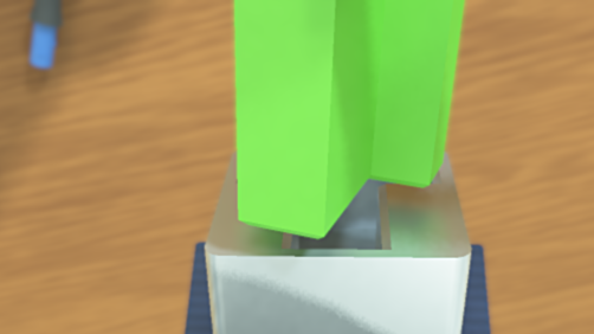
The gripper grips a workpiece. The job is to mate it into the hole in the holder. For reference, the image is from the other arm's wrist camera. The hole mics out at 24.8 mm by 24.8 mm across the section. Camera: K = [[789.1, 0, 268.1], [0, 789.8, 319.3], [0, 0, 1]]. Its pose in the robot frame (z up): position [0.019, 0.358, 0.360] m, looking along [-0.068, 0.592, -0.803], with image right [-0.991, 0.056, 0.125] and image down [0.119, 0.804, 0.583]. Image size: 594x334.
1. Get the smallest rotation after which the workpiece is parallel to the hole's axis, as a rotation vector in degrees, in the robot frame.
[-1, 0, 3]
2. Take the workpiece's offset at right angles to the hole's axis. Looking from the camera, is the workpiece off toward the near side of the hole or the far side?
Near side
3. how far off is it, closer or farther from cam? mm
closer, 5.9 mm
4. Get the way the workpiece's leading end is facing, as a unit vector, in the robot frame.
[0.06, 1.00, 0.03]
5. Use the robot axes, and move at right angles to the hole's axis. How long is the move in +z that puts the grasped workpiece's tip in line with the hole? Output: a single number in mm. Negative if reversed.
-5.3
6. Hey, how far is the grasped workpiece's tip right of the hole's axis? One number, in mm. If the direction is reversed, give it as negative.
-2.3
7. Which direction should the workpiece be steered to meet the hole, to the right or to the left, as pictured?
It should be steered to the right.
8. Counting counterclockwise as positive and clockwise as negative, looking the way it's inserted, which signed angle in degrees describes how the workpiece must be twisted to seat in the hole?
18°
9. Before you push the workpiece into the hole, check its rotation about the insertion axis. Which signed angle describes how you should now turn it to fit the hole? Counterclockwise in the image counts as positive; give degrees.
+18°
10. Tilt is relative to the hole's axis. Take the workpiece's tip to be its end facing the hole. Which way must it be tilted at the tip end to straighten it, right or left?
right
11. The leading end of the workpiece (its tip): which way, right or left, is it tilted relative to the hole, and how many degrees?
Left, 2°
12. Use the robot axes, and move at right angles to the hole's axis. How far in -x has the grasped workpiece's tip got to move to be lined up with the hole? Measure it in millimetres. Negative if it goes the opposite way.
3.4
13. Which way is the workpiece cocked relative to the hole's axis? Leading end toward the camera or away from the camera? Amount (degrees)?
Toward, 1°
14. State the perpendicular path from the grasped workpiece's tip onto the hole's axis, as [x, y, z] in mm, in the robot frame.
[-3.4, 0.2, -5.3]
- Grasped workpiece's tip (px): [318, 191]
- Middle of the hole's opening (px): [337, 195]
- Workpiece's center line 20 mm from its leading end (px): [326, 13]
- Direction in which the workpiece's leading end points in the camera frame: [0.00, 0.83, 0.56]
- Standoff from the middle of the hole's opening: 3.6 mm
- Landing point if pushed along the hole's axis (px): [318, 218]
